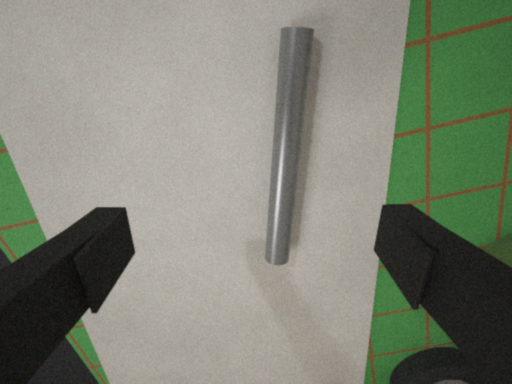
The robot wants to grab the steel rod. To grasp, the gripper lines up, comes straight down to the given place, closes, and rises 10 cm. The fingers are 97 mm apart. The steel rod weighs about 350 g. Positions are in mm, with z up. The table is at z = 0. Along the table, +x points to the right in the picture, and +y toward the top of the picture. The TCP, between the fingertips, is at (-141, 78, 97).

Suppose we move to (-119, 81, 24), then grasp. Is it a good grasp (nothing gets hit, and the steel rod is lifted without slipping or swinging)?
No.

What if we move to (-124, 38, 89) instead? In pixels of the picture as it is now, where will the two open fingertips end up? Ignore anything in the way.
(187, 292) and (389, 290)

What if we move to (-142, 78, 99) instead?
(126, 232) and (375, 229)
